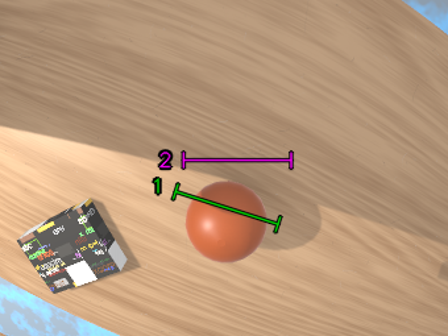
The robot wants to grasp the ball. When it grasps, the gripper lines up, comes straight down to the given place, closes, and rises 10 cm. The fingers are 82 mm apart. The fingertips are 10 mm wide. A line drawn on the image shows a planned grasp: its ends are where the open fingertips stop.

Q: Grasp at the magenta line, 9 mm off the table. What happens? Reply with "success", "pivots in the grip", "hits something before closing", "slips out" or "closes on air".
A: closes on air
